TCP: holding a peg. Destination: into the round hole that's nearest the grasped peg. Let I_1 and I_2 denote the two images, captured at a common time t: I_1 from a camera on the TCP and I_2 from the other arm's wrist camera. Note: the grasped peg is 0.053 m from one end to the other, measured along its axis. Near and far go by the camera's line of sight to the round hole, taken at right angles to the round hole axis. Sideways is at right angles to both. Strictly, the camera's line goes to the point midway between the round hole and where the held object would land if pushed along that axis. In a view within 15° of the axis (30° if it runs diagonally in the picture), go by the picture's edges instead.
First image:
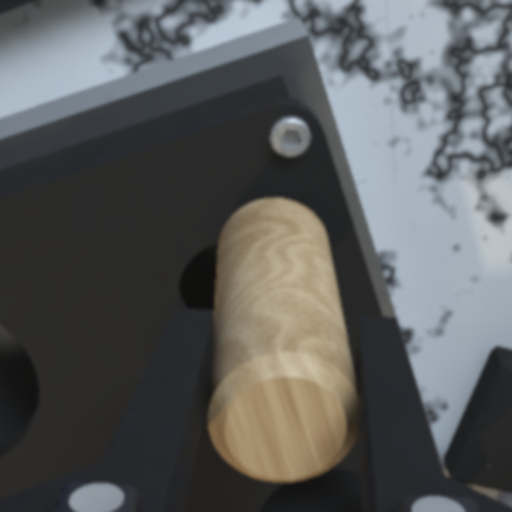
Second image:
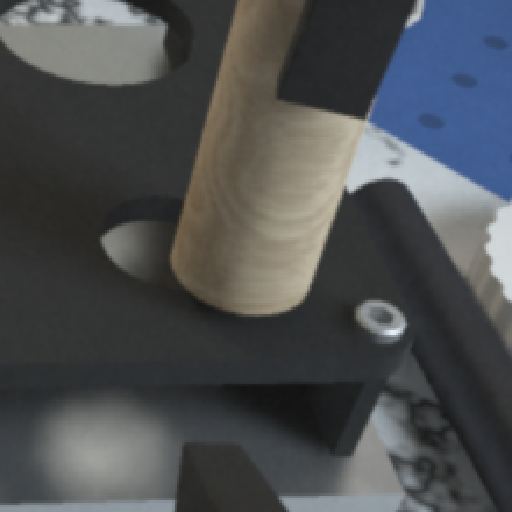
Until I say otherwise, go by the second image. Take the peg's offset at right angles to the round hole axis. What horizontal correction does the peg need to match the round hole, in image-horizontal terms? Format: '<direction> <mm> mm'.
left 9.8 mm
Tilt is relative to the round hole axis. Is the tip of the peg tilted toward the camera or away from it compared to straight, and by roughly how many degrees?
Toward the camera, 3°
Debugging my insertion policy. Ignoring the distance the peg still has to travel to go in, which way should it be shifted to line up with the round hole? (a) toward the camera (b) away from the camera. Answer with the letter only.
b
